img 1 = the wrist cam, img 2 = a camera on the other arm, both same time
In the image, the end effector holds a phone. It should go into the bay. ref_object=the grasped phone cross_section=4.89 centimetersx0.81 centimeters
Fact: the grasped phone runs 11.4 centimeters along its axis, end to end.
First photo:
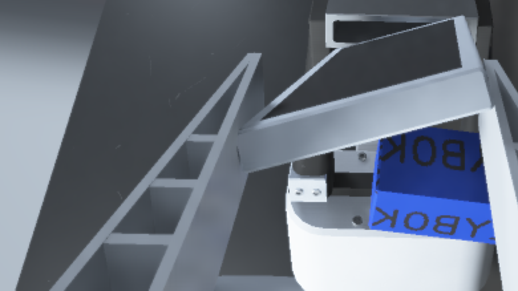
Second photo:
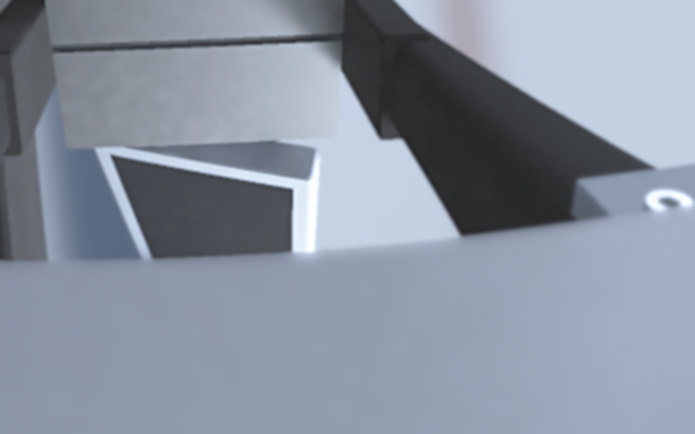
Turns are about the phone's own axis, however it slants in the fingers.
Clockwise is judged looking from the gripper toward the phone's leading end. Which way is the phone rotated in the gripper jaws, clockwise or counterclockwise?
Counterclockwise
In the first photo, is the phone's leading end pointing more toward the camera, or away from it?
Away
